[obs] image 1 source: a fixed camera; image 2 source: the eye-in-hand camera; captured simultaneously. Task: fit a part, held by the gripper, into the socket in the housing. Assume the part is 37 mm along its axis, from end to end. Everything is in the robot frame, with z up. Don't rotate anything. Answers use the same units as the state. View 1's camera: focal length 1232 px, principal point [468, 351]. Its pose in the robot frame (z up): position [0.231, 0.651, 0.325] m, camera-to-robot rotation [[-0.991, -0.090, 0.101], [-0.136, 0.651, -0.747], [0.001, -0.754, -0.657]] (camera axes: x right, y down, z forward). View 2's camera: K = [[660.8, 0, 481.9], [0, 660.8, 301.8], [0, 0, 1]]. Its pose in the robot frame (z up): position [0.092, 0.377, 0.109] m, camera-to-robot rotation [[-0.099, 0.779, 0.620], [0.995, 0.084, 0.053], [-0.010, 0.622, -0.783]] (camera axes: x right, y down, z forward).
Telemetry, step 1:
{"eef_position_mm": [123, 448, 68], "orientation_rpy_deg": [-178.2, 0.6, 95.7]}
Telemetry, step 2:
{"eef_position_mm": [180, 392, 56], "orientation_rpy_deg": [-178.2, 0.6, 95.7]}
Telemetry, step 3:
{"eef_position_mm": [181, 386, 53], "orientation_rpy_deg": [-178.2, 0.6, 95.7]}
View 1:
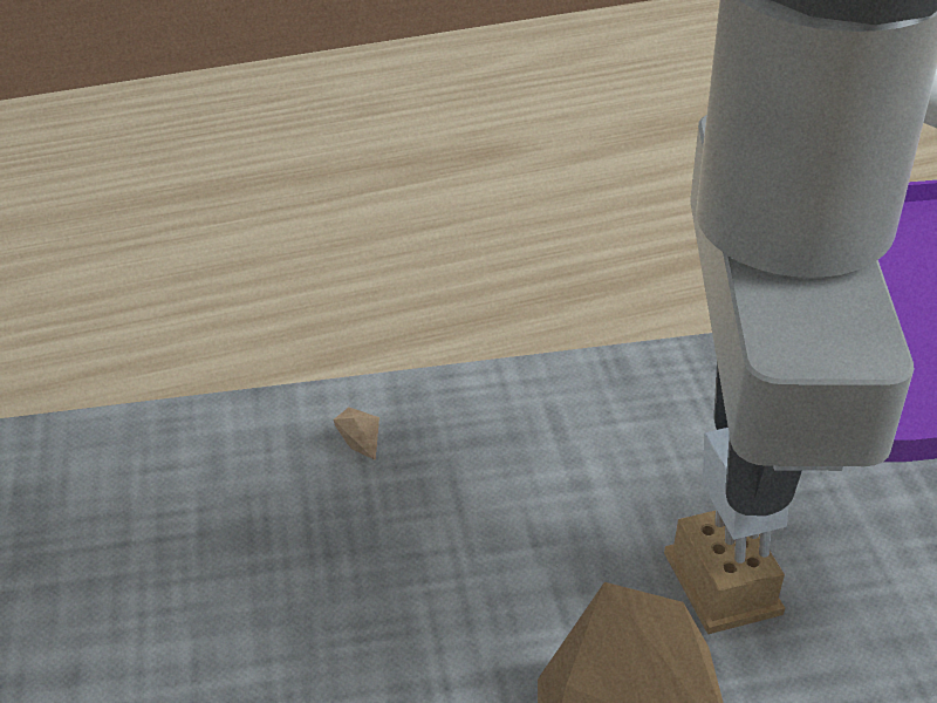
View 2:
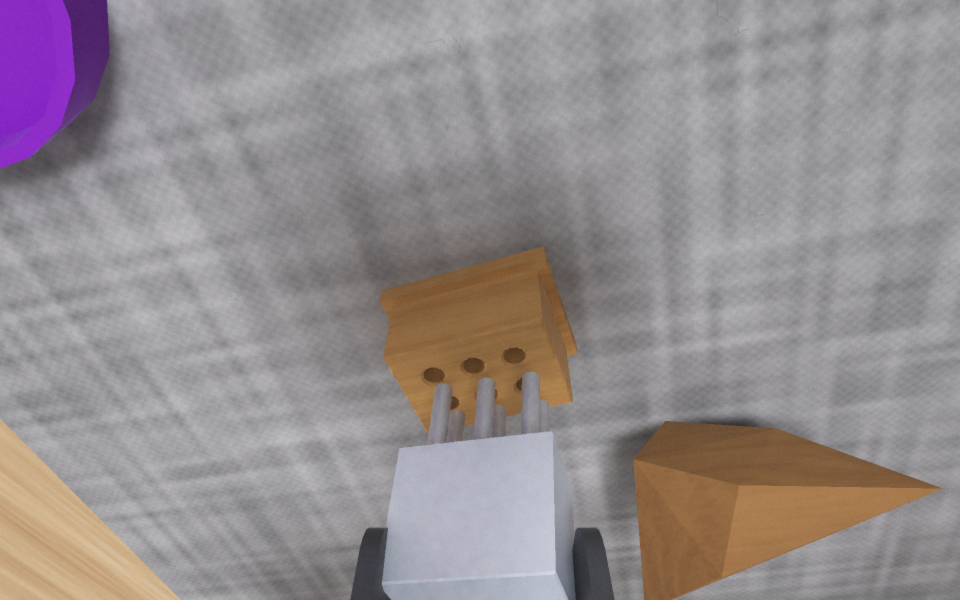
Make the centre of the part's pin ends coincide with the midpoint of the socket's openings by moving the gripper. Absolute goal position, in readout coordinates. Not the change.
[184, 384, 47]

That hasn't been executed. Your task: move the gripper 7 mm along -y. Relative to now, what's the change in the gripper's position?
[0, -7, 0]

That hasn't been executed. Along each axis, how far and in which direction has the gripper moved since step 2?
[1, -6, -3]
